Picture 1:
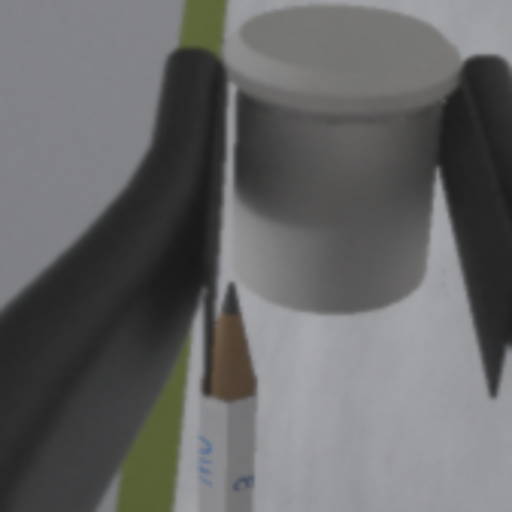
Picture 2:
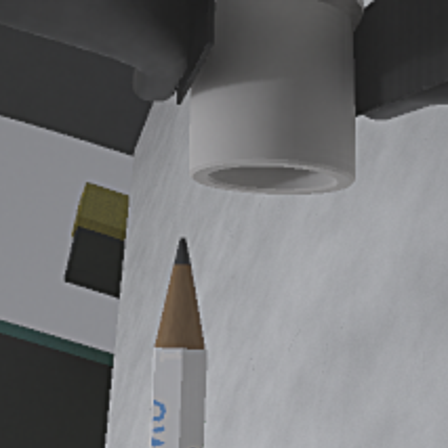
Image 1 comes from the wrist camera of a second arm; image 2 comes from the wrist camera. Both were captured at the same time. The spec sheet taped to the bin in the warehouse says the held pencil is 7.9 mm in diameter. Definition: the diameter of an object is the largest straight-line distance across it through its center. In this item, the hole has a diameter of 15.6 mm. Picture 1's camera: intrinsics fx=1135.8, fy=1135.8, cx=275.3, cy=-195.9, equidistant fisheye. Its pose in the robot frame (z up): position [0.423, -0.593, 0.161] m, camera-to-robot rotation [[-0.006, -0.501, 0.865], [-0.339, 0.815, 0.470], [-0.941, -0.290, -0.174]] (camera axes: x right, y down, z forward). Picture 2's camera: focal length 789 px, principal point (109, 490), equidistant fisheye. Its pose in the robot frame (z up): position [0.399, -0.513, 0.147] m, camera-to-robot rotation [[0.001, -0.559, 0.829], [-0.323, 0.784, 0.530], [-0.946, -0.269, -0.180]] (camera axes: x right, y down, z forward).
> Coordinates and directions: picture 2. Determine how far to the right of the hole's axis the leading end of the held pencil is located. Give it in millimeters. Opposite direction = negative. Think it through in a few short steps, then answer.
Leading end at (183, 238), hole at (272, 180)
Gap along the axis ≈ 7.2 mm
Pushed straight in, it lands at (184, 185)
Its miss has a component of 87.7 px left
Scale that way ≈ 7.8 px/mm
Offset = 87.7 / 7.8 = 11.2 mm
Answer: -11.2
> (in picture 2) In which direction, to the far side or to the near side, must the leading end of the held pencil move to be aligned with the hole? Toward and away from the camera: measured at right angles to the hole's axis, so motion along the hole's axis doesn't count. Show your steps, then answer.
Picture 2: leading end at (183, 238), hole at (272, 180)
Picture 1: leading end at (231, 283), hole at (328, 265)
Let g be the gap along the axis, d the offset away from picture 2's camera, and s the offset to the right in picture 2
s ≈ -11.2 mm
In picture 2 it looks 8.1 mm out along the axis: 0.98 g + 0.2 d + 0.01 s = 8.1
In picture 1 it looks 2.9 mm out along the axis: 0.86 g - 0.51 d + 0.03 s = 2.9
Solving: g = 7.2 mm, d = 5.8 mm
Answer: Near side
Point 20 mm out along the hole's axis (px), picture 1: (318, 409)
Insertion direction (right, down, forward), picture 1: [0.04, -0.99, -0.13]
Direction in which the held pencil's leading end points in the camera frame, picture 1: [0.04, -0.99, -0.13]
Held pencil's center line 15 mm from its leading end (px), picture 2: (179, 349)
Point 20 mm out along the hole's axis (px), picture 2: (268, 337)
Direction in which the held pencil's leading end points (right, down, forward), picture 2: [0.03, -0.98, -0.20]
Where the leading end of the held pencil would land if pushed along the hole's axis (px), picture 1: (233, 230)
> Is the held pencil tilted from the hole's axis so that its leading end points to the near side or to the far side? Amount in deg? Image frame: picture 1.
0 degrees
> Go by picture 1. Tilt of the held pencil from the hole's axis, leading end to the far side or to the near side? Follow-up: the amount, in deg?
0 degrees
